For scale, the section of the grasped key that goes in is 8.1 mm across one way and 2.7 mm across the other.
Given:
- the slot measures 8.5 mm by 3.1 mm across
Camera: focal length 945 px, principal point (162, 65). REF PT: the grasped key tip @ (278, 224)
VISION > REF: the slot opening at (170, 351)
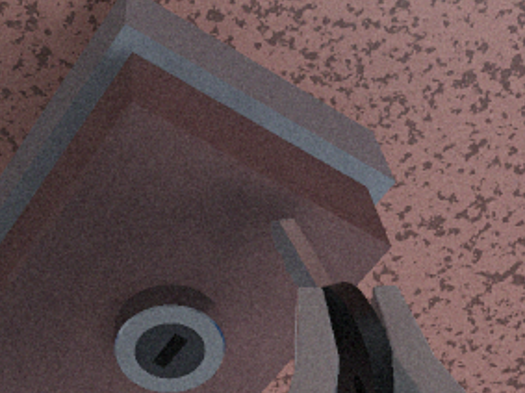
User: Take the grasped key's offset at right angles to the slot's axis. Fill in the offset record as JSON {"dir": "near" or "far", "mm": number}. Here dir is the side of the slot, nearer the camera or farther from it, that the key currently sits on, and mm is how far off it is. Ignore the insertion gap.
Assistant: {"dir": "near", "mm": 29.7}
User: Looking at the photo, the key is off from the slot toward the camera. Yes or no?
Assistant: Yes
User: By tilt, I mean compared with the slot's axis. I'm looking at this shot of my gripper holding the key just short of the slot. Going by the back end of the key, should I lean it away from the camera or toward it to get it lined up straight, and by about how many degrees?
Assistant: Toward the camera, 13.5°
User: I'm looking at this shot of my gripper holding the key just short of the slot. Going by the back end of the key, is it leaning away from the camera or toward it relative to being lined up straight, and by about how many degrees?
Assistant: Away from the camera, 13.5°
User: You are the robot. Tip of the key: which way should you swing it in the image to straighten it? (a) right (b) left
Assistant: a
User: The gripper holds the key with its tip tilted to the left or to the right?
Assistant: The tip is tilted to the left.
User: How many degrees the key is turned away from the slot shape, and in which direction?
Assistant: 33.8° counterclockwise
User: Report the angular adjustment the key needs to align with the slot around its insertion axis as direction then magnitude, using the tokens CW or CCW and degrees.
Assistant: CW 33.8
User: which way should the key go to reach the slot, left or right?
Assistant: left
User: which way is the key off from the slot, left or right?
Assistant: right
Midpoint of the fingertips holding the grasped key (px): (345, 313)
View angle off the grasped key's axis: 51.6°
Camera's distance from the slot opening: 19.6 cm
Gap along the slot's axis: 4.0 mm
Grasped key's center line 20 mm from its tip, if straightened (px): (294, 295)
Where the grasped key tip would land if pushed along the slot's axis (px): (275, 212)
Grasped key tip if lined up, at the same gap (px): (170, 365)
